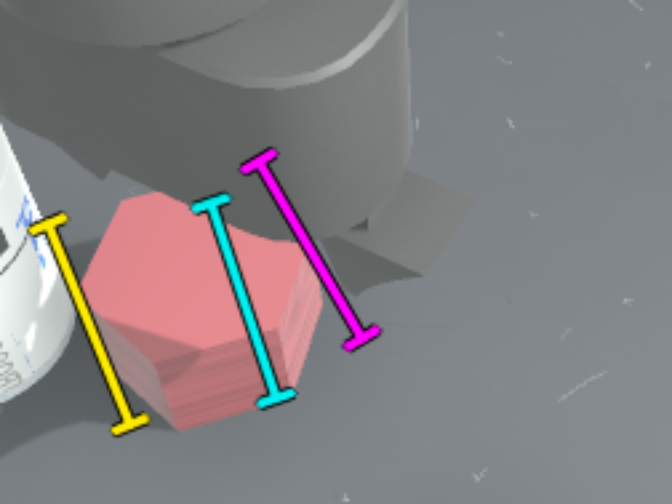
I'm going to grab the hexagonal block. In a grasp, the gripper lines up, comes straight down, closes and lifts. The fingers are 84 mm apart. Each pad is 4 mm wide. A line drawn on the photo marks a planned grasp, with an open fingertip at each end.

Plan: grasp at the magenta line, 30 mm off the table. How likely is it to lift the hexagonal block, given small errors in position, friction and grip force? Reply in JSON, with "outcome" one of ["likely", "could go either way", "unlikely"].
{"outcome": "unlikely"}
